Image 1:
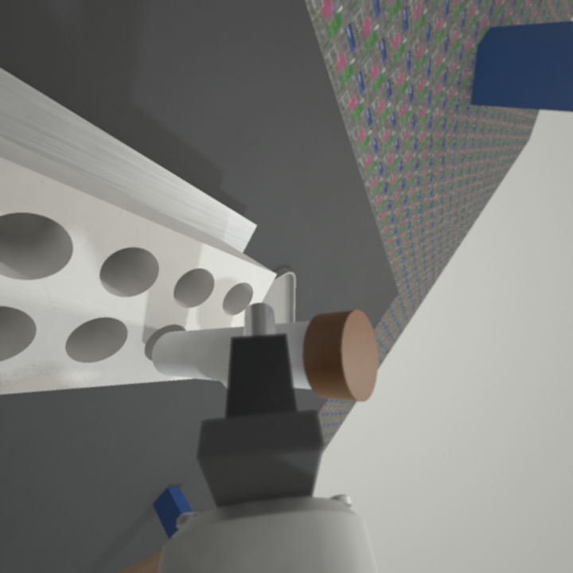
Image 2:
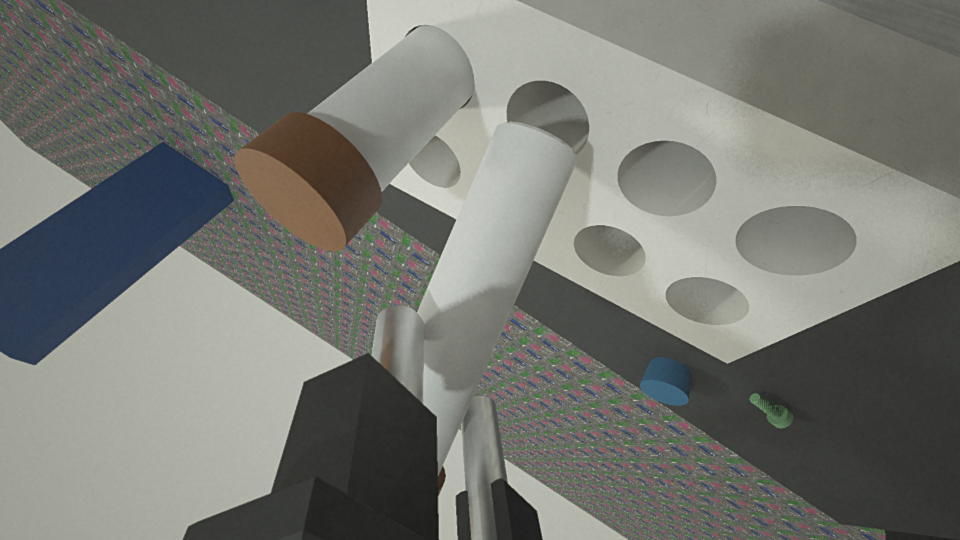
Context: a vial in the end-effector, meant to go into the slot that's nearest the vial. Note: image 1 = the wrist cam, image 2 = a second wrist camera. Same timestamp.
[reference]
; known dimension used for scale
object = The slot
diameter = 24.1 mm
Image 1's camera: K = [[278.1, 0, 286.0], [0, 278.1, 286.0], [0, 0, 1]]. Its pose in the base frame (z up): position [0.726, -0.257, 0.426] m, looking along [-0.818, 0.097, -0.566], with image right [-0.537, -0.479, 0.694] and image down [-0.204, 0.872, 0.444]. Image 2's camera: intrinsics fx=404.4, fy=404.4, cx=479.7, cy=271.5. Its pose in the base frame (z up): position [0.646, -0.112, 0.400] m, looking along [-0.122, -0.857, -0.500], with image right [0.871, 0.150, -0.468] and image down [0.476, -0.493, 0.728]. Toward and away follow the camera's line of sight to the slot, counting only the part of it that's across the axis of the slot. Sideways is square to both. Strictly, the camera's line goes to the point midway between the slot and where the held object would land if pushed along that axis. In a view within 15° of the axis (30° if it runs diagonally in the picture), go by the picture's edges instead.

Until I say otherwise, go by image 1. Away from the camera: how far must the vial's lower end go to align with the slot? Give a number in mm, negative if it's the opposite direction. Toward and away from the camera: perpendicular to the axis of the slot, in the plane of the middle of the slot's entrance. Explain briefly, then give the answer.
Image 1: tip at (171, 353), slot at (167, 343)
Image 2: tip at (537, 141), slot at (546, 124)
Let g be the gap along the axis, d the offset away from image 1's camera, and s the offset to the right in image 1
s ≈ -1.2 mm
In image 1 it looks 5.9 mm out along the axis: 0.72 g + 0.7 d = 5.9
In image 2 it looks 4.6 mm out along the axis: 0.62 g - 0.32 d + 0.71 s = 4.6
Solving: g = 8.6 mm, d = -0.4 mm
Answer: 0.4

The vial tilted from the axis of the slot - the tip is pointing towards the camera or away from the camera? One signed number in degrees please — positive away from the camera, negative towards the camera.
26

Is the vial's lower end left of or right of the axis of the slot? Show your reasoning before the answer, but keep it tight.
Tip at (171, 353), slot at (167, 343)
Gap along the axis ≈ 8.6 mm
Pushed straight in, it lands at (164, 344)
Its miss has a component of 2.5 px left
Scale that way ≈ 2.01 px/mm
Offset = 2.5 / 2.01 = 1.2 mm
Answer: left

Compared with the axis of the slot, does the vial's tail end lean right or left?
right

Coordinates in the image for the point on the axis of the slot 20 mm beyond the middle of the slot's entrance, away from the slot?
(184, 365)

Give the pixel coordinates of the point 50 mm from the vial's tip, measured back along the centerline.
(237, 353)

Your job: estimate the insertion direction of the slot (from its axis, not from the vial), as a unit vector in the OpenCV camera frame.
[-0.69, -0.44, 0.57]

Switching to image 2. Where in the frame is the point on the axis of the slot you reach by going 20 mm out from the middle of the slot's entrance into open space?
(514, 168)

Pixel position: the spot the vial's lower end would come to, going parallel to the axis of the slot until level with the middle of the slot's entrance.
(550, 123)
